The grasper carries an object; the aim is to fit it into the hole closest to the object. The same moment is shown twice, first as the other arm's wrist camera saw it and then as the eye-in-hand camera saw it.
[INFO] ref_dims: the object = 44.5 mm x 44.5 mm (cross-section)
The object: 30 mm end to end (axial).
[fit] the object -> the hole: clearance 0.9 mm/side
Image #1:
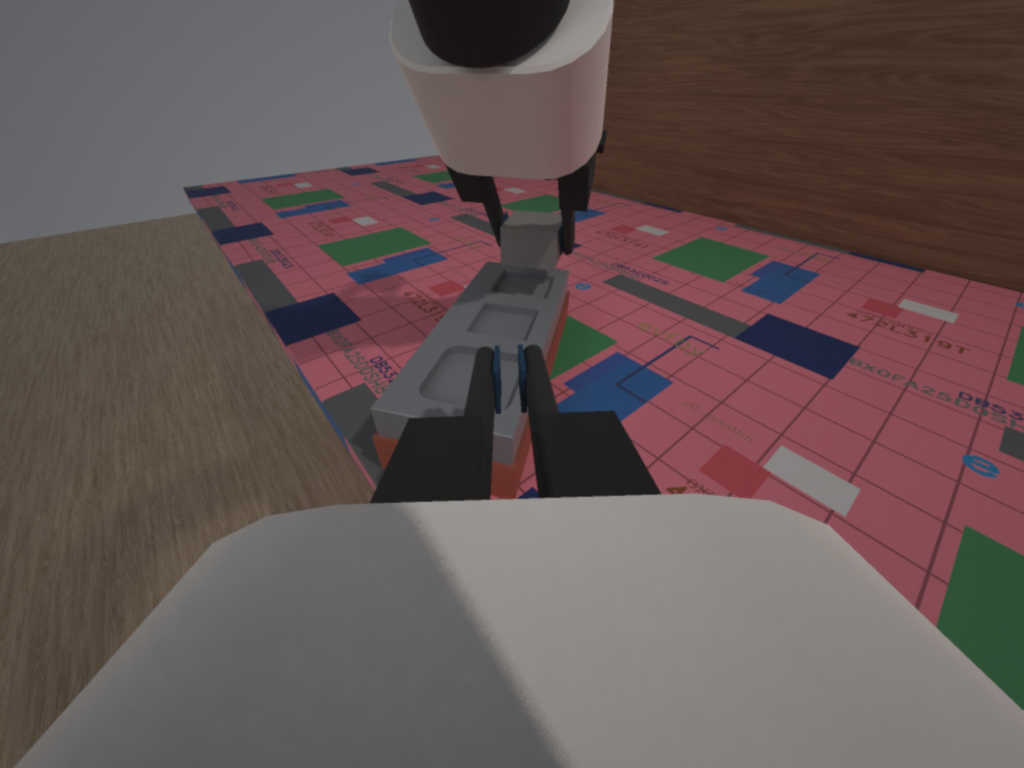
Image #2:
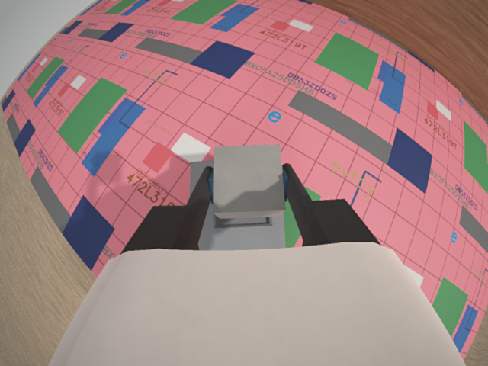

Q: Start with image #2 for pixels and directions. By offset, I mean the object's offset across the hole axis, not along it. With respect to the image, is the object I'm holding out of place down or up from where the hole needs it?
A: up

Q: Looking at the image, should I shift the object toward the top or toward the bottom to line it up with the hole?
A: Shift it toward the bottom of the image.

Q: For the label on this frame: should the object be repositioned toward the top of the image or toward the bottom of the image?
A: Bottom

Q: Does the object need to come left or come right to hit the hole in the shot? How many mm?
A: Left, 6.3 mm
